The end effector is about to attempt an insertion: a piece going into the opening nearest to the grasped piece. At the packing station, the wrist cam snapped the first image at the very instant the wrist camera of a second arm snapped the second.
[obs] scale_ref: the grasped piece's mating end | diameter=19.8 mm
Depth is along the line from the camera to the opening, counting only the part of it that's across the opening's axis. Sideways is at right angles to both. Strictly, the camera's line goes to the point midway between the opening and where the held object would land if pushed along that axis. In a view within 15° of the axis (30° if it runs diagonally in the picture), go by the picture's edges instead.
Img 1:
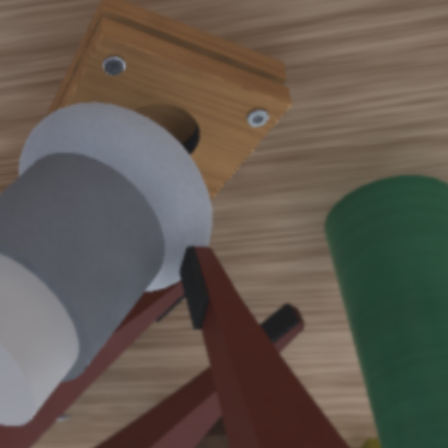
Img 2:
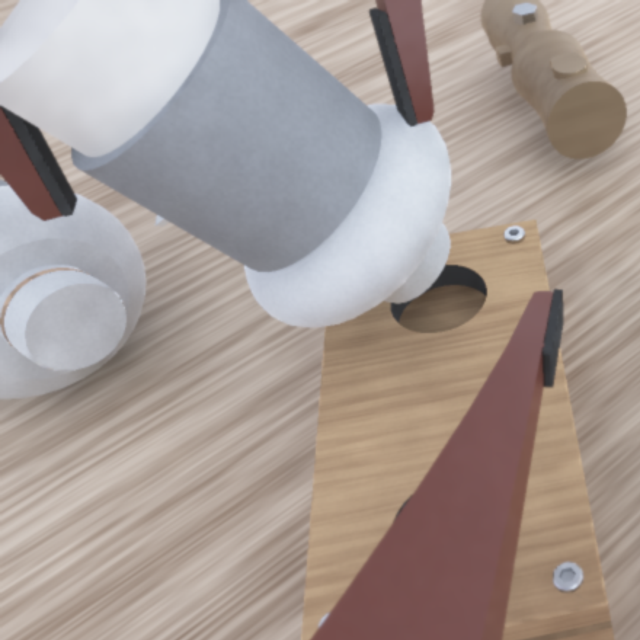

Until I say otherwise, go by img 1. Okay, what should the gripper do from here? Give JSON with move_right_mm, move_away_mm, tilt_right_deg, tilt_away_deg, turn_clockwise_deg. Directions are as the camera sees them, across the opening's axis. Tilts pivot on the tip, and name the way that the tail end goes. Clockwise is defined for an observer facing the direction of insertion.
{"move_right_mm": 1.9, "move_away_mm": 2.0, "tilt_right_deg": 28, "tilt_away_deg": 10, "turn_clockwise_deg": 0}
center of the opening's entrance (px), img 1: (156, 137)
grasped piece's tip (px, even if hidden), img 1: (149, 160)
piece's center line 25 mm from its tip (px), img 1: (94, 219)
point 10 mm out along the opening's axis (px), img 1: (157, 166)
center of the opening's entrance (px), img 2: (438, 297)
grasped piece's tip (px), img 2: (414, 262)
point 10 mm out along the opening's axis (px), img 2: (427, 263)
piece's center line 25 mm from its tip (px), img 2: (317, 192)
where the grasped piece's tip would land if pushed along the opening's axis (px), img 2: (426, 296)
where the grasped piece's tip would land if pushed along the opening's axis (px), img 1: (148, 131)
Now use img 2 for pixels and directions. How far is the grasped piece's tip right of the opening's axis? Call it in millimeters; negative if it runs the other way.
-2.4
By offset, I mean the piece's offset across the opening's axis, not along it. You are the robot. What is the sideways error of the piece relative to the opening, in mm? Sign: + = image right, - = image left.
-2.4 mm
